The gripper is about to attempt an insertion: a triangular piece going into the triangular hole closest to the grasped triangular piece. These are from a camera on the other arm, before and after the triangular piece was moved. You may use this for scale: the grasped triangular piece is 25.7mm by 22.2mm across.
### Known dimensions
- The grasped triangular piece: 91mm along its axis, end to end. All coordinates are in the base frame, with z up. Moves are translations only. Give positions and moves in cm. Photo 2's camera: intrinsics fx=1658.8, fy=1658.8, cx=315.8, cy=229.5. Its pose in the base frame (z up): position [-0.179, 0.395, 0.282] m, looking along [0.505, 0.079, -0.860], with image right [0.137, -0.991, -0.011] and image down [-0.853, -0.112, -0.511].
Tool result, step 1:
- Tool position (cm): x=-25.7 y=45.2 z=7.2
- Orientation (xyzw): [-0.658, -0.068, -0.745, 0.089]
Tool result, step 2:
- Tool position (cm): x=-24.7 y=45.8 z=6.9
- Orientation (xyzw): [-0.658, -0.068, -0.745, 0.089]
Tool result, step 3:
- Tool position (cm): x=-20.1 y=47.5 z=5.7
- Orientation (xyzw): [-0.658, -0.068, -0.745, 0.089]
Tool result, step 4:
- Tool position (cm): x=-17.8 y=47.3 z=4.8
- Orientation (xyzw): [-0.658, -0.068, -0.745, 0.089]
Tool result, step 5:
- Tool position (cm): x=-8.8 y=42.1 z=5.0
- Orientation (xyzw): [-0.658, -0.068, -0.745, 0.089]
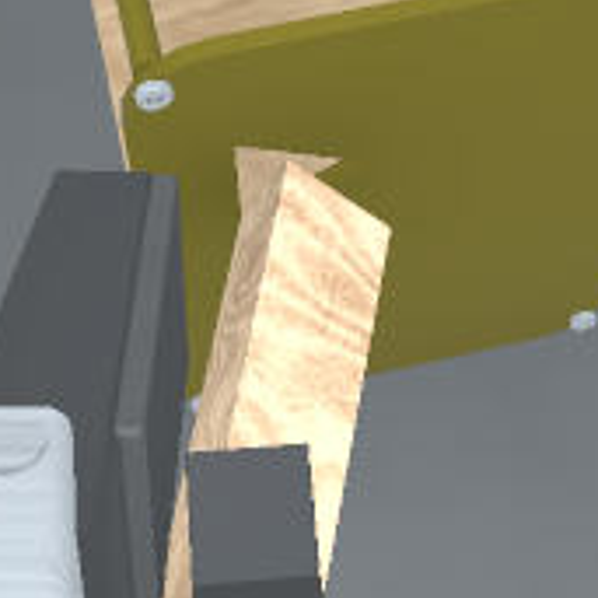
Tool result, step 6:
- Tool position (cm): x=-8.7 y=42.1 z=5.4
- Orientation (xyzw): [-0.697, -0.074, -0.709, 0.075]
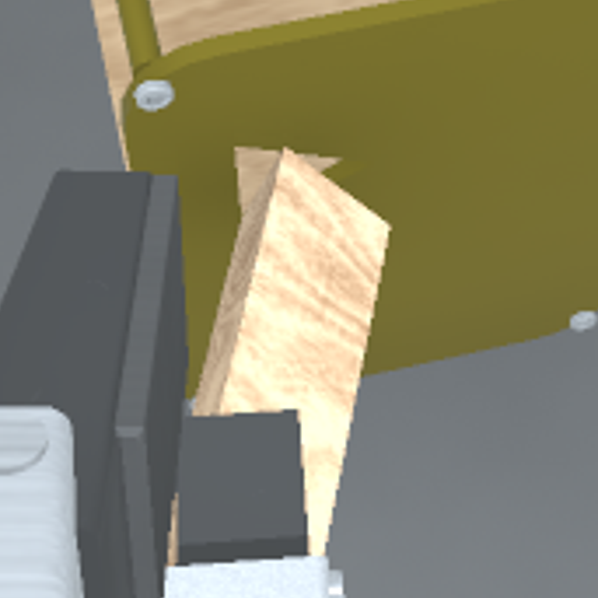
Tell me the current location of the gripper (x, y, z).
x=-8.7 y=42.1 z=5.4
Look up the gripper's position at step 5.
x=-8.8 y=42.1 z=5.0
